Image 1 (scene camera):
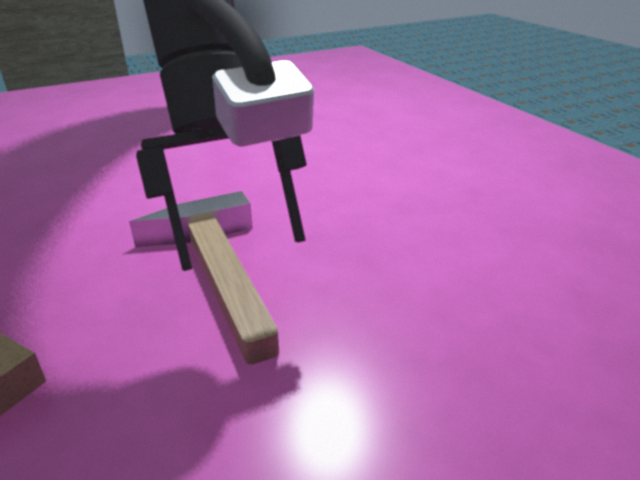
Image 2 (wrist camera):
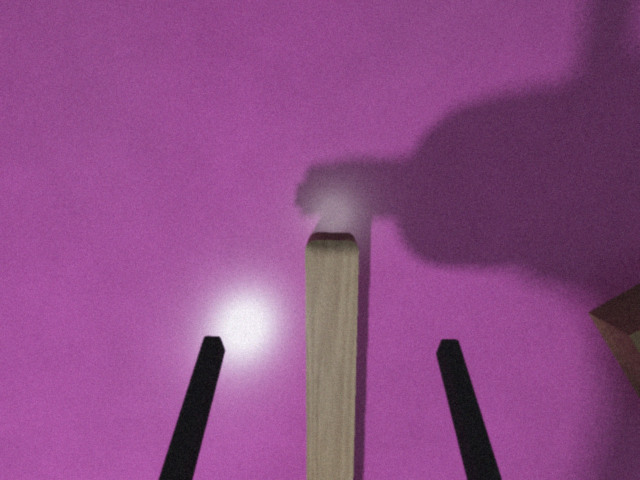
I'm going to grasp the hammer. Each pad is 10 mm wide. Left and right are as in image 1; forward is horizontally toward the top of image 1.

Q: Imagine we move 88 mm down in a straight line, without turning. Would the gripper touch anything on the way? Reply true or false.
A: true
